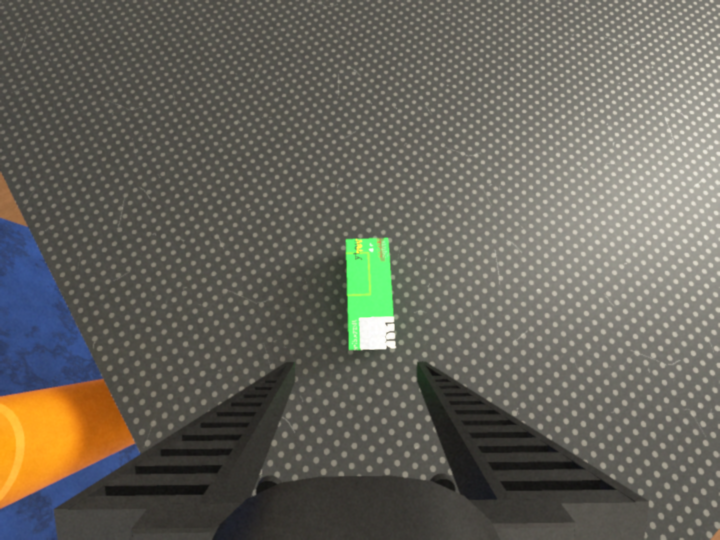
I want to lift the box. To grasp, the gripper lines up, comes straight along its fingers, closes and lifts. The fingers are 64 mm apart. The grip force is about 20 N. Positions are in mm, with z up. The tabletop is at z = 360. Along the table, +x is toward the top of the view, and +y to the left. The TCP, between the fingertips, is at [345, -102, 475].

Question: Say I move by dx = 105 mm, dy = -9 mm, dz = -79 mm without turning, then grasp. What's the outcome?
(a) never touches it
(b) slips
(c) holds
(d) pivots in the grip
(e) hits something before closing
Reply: c

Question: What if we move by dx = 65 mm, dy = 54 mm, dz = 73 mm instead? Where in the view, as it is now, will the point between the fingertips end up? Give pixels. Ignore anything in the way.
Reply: [186, 183]

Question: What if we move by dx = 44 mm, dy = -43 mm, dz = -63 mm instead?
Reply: [410, 302]
